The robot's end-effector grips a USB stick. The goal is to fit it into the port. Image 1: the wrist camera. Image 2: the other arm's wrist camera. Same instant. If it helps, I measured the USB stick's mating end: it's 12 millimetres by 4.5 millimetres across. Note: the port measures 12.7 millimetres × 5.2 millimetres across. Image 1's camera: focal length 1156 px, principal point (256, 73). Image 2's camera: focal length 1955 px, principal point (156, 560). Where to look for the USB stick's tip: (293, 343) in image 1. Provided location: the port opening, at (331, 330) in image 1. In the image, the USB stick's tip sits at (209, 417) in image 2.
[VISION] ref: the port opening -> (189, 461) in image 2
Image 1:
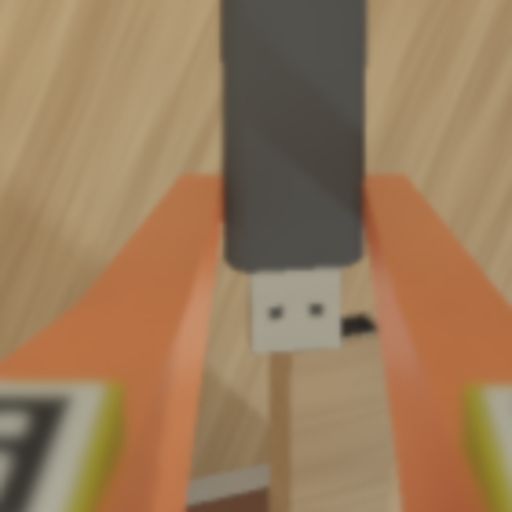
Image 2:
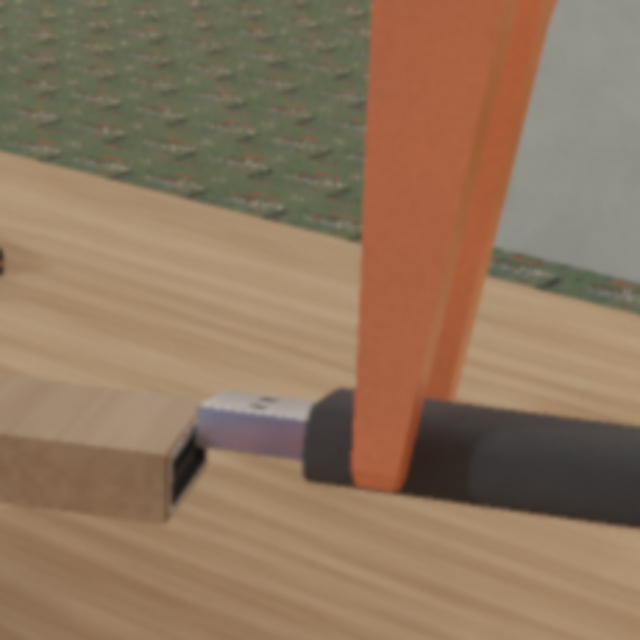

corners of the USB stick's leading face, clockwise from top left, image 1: (246, 339), (333, 333), (340, 348), (251, 355)
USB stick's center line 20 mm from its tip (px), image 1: (293, 201)
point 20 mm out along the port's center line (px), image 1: (334, 192)
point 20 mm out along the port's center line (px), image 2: (380, 485)
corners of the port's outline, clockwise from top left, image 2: (206, 414), (205, 460), (171, 509), (171, 461)
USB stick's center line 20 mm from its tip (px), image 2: (396, 443)
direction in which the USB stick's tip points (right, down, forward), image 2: [-0.96, -0.15, 0.25]
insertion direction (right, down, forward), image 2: [-0.96, -0.13, 0.26]
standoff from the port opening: 0 mm
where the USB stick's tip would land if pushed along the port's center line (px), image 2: (207, 417)
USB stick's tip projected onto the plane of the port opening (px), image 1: (293, 345)
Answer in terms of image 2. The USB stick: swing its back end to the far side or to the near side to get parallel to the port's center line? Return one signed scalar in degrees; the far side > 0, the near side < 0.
-1
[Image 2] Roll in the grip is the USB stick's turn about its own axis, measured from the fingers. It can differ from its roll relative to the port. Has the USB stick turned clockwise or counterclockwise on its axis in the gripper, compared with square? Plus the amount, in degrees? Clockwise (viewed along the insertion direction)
11 deg counterclockwise
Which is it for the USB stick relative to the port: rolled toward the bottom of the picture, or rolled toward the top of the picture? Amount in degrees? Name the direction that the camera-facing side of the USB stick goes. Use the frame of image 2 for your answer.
13 deg up
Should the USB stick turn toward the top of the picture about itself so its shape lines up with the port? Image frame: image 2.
no
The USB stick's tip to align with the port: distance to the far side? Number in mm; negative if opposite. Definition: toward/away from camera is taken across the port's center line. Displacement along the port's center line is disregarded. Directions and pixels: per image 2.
-5
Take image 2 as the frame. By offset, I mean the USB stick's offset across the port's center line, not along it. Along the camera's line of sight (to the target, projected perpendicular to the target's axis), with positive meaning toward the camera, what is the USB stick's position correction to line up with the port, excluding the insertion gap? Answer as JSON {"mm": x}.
{"mm": 5}
